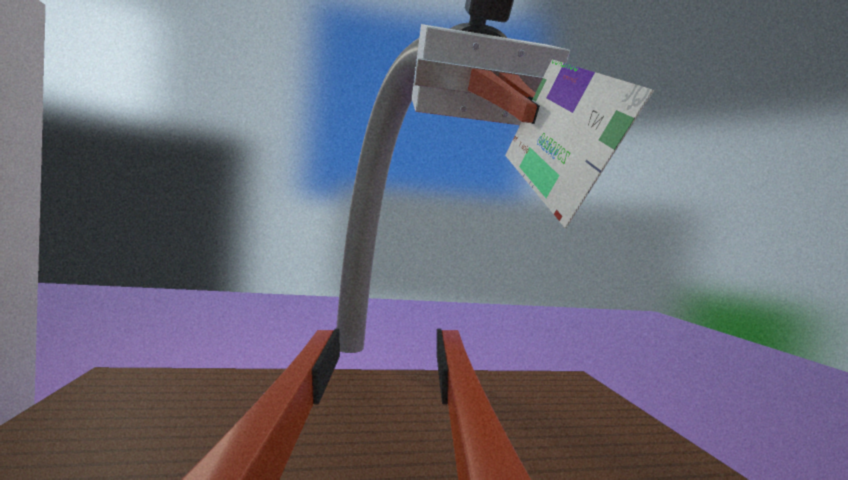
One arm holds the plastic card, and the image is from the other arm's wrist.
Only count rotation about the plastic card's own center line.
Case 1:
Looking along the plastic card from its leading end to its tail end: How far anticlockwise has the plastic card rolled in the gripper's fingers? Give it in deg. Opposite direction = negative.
-11

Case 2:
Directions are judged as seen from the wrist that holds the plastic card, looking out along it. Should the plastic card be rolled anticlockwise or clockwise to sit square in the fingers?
Clockwise

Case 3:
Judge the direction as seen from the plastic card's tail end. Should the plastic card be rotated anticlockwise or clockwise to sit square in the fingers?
Clockwise
